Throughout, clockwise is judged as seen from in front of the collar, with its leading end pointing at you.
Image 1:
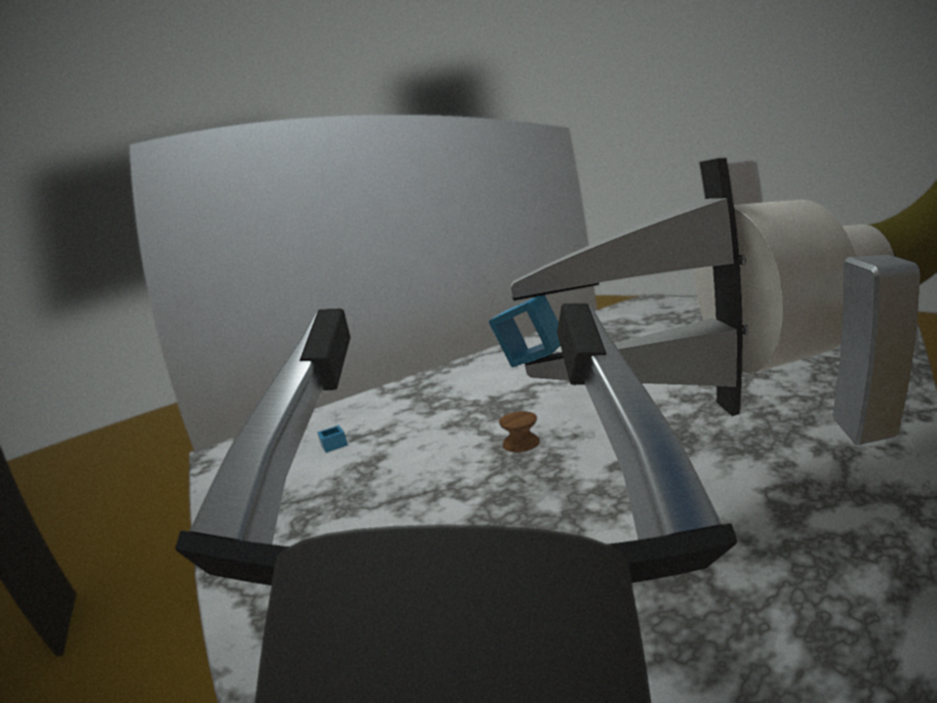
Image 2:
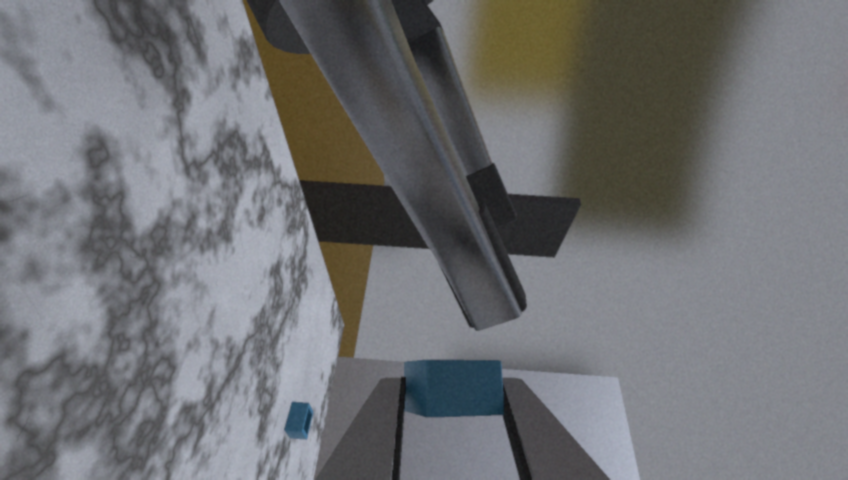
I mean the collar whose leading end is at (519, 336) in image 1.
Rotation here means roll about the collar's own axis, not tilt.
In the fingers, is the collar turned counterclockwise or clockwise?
counterclockwise

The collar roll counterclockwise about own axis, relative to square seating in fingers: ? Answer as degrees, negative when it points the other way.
19
